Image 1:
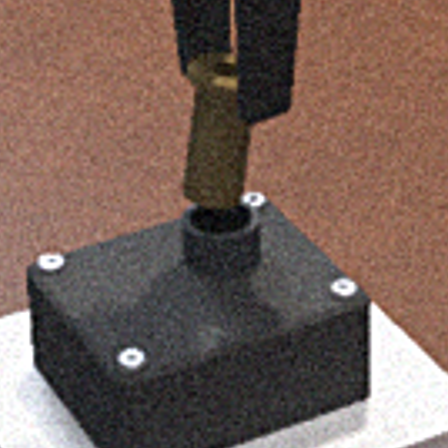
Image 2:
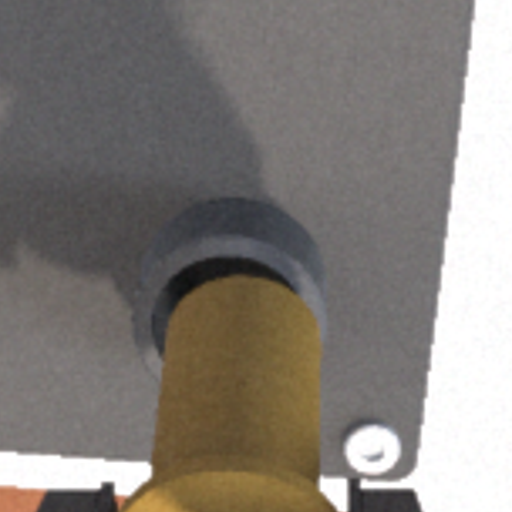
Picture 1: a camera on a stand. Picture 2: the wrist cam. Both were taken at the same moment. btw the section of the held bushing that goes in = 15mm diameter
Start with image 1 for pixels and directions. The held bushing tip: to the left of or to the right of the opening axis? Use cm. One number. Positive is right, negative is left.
-0.20
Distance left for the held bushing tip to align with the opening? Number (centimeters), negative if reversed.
-0.20
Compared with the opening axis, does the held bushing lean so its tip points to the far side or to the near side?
Near side
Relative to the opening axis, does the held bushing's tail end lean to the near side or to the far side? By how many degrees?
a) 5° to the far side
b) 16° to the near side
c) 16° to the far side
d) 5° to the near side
a
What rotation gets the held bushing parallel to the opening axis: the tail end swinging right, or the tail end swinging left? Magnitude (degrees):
Left, 8°
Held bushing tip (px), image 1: (212, 193)
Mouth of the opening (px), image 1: (220, 216)
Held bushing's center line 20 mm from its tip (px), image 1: (222, 119)
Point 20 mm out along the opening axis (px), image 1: (218, 145)
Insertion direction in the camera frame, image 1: [0.02, 0.93, 0.36]
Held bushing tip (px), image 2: (243, 341)
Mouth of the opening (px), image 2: (229, 327)
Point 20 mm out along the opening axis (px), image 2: (219, 417)
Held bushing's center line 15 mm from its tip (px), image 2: (237, 434)
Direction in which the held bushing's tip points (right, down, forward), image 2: [0.00, -0.62, 0.78]
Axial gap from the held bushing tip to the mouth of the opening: 0.61 cm
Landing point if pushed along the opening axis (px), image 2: (245, 315)
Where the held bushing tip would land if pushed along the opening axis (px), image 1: (212, 215)
